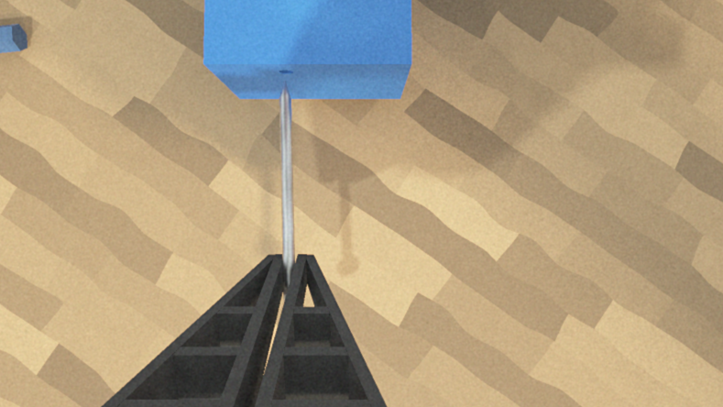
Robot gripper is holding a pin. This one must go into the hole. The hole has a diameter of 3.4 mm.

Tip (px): (284, 81)
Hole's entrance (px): (285, 72)
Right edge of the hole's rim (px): (292, 72)
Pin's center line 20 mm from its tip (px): (286, 161)
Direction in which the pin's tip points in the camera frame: [-0.04, -0.99, 0.12]
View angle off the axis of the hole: 75.0°
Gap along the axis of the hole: 2.5 mm
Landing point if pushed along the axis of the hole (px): (284, 71)
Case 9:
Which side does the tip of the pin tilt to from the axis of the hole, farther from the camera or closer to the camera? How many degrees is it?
3.2° farther
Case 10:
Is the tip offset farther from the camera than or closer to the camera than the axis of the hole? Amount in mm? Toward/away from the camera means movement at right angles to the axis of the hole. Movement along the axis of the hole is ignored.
0.9 mm closer
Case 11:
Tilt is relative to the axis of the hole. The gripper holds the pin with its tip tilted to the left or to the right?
The tip is tilted to the left.
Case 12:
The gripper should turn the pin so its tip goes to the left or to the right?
So the tip goes to the right.
